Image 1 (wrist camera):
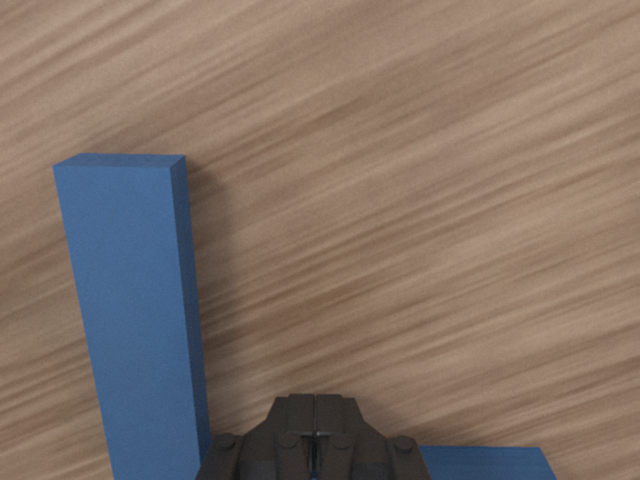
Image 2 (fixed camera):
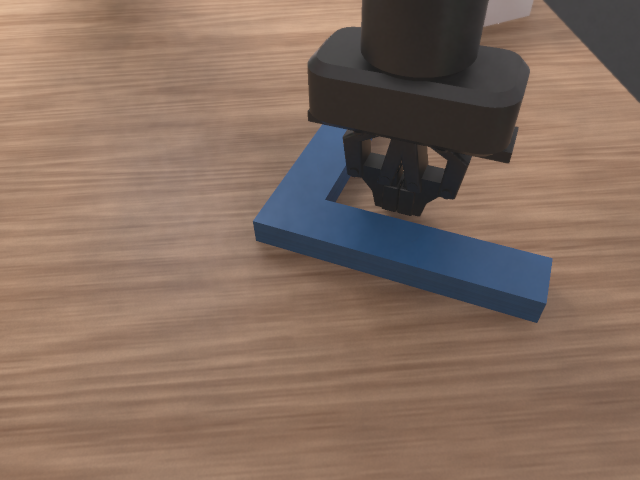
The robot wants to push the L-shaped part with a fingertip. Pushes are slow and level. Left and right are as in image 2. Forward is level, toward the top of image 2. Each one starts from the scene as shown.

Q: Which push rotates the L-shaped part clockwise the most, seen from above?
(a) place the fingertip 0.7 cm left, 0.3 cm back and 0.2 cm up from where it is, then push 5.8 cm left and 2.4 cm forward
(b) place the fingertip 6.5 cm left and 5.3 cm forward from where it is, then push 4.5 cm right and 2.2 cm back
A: (b)

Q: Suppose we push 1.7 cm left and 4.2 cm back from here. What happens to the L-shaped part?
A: It slides, and turns clockwise by about 10° (seen from above).

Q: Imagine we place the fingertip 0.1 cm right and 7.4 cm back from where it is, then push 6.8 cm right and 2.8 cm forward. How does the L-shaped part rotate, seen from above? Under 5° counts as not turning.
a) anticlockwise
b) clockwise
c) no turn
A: a

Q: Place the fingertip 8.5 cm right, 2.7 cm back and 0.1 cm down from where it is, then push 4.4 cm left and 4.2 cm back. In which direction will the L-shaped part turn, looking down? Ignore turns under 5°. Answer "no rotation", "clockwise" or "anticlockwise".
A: clockwise

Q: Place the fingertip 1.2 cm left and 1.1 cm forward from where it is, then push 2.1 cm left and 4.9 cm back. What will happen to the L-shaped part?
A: It slides along with almost no turn.

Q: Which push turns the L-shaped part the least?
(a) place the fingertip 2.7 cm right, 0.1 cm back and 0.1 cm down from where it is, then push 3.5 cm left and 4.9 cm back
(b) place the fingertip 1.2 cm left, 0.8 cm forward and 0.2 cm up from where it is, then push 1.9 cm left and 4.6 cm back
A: (b)

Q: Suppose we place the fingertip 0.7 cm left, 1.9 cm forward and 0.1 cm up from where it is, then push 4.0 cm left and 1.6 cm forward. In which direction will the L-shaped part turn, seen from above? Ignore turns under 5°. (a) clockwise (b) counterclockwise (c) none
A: b

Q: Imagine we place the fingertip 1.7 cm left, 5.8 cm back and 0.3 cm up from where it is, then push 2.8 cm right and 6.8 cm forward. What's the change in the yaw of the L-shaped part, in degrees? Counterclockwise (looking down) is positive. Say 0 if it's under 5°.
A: 23

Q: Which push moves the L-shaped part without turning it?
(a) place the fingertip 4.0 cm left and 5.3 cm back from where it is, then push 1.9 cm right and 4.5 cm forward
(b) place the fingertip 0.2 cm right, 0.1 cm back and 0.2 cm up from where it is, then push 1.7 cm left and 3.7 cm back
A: (a)

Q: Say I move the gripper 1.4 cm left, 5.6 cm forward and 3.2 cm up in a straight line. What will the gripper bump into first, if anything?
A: Nothing
